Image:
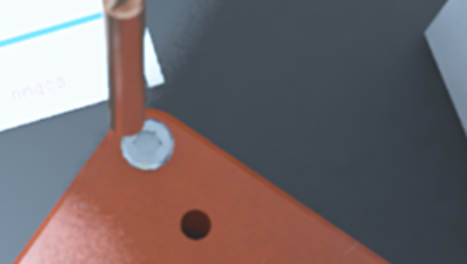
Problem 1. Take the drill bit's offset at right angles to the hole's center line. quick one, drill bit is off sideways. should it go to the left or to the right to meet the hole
to the right

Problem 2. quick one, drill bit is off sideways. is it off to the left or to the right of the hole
to the left

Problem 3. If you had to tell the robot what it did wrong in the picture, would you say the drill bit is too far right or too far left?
I'd say it's too far left.

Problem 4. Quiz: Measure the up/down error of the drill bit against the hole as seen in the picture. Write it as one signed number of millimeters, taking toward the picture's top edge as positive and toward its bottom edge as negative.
+5.9 mm

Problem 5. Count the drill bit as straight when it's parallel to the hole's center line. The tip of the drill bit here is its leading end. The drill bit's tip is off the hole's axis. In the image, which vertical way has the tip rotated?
Down
